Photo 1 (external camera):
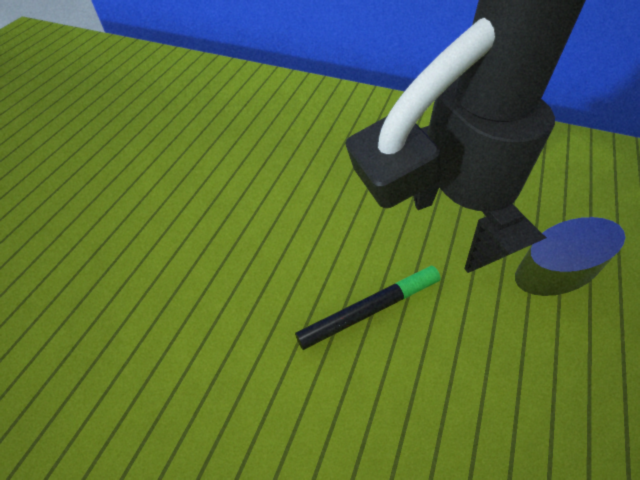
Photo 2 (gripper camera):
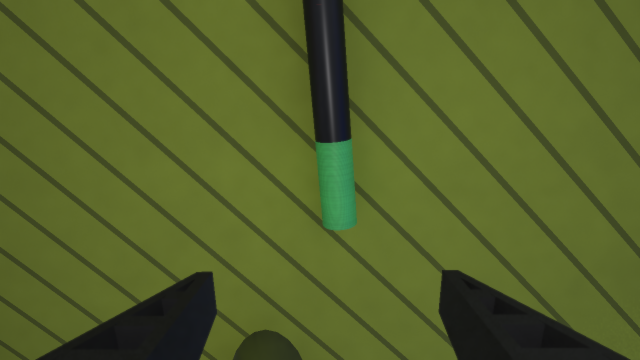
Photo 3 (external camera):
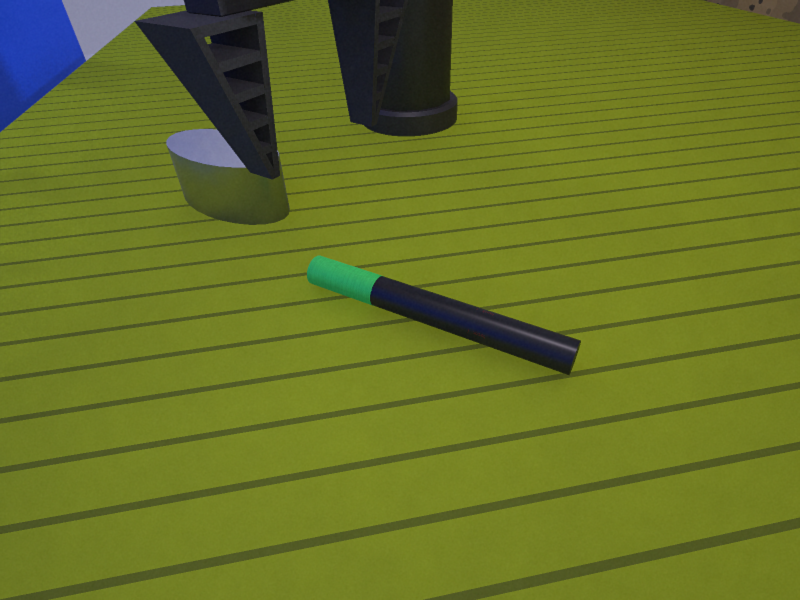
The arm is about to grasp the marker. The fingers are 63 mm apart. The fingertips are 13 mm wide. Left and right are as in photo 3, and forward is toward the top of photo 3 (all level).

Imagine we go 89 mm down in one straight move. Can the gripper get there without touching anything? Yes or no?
No
